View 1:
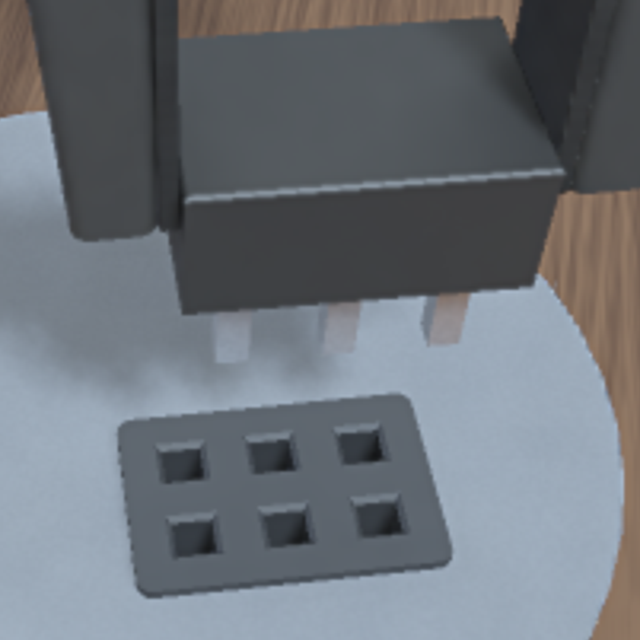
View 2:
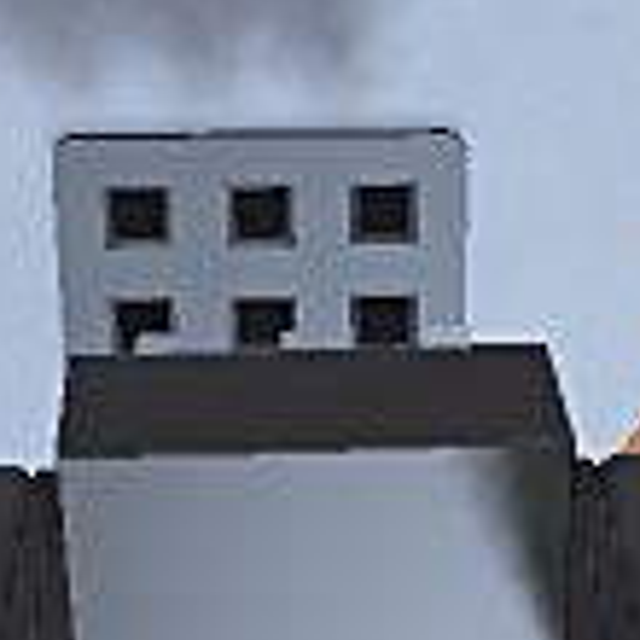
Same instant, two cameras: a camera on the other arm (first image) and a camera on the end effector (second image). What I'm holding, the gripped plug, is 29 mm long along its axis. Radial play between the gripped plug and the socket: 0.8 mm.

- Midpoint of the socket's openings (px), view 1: [279, 488]
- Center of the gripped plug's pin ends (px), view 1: [325, 304]
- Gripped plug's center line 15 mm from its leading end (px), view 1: [338, 205]
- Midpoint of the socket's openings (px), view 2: [262, 271]
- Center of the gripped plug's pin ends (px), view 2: [305, 413]
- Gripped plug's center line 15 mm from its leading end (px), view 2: [312, 502]
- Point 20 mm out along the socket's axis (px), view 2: [259, 363]
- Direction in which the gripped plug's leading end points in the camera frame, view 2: [-0.12, -0.35, 0.93]
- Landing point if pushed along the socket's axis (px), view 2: [303, 257]
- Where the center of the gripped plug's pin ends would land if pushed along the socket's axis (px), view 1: [309, 476]

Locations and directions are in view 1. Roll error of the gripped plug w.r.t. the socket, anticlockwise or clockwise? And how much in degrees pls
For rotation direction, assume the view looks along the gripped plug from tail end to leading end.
0°

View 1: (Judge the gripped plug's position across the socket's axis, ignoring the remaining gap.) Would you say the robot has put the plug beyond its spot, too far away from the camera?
Yes

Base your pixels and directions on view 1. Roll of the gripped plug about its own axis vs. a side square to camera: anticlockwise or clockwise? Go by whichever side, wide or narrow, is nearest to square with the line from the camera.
Anticlockwise

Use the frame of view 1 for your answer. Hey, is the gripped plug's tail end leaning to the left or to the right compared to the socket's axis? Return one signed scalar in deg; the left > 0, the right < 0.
-1
